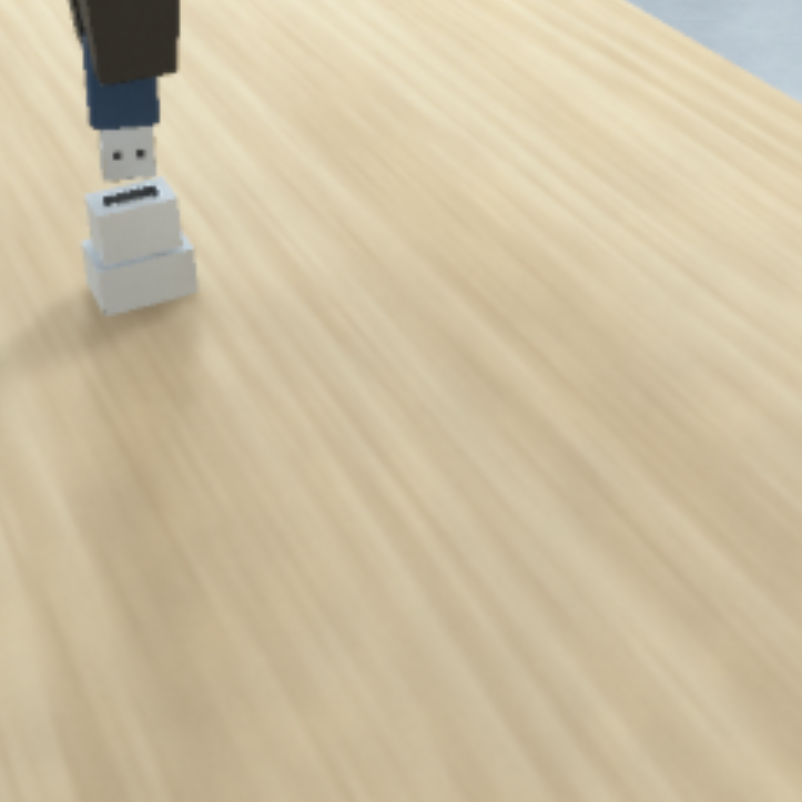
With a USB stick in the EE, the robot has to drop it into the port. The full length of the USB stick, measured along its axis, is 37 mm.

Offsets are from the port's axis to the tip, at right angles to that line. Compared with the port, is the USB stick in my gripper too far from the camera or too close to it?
It's too far from the camera.

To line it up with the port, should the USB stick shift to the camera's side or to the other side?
the camera's side

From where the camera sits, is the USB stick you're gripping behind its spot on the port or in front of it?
Behind

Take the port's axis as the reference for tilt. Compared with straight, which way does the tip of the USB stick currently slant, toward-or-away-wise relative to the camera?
Toward the camera
